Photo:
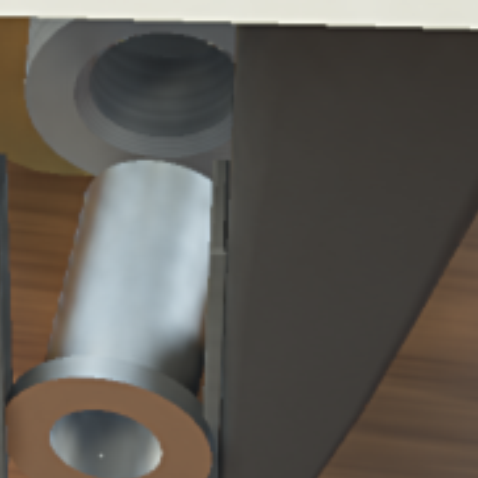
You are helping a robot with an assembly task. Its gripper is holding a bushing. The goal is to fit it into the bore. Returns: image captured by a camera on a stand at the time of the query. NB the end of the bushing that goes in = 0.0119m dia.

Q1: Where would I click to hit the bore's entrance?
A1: [164, 96]

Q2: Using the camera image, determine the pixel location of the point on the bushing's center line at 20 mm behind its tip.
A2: [113, 412]

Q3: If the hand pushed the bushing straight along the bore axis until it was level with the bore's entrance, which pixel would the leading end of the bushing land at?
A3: [165, 96]

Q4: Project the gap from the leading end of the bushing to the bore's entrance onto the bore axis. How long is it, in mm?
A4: 12.2 mm

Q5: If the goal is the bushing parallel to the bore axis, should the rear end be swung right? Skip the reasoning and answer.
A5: Yes

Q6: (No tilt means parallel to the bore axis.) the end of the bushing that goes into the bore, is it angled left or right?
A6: right

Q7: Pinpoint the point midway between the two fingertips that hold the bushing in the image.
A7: [105, 447]

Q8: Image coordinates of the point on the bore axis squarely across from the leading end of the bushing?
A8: [159, 212]

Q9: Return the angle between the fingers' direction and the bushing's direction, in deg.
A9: 91°

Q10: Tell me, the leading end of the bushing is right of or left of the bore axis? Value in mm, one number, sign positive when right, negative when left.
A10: 0.1

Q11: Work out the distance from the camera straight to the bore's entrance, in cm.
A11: 31.5 cm

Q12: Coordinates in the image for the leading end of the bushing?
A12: [159, 212]

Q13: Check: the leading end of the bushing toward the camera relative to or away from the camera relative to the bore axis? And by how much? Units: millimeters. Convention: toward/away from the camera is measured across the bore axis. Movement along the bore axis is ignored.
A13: 0.0 mm
